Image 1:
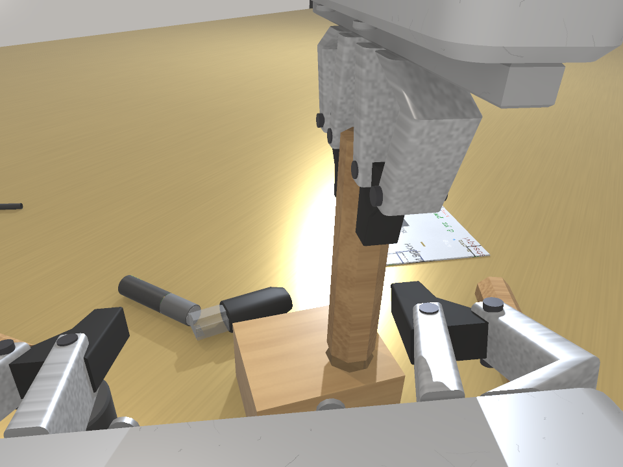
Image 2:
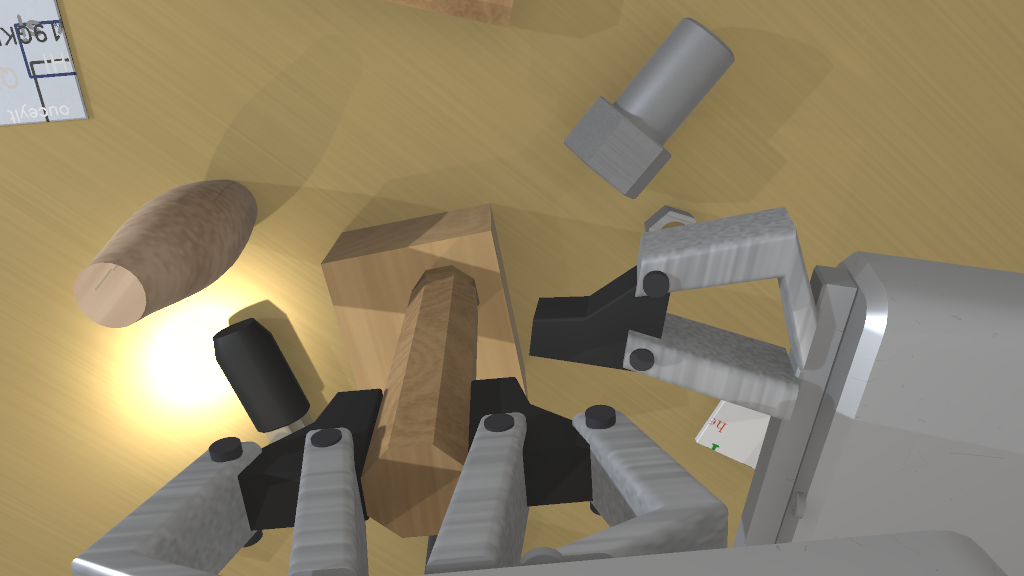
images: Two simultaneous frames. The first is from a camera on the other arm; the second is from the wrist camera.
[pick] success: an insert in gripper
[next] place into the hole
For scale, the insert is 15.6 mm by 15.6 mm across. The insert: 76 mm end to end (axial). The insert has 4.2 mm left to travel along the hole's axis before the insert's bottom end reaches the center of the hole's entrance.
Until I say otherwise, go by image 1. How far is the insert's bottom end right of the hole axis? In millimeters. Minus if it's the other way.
0
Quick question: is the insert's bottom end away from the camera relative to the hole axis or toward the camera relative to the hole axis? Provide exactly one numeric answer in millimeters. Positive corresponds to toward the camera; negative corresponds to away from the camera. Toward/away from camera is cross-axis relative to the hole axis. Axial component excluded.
0
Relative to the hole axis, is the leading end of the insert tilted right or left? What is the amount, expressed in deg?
0 degrees
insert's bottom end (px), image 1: [350, 345]
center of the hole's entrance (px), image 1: [349, 354]
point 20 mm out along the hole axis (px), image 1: [353, 310]
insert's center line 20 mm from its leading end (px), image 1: [355, 300]
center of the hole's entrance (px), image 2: [445, 297]
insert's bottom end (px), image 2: [444, 303]
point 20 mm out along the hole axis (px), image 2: [441, 329]
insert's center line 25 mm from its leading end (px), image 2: [438, 346]
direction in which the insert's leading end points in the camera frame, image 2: [-0.03, -0.35, 0.94]
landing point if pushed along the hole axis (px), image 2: [445, 296]
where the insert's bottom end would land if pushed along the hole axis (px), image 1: [349, 354]
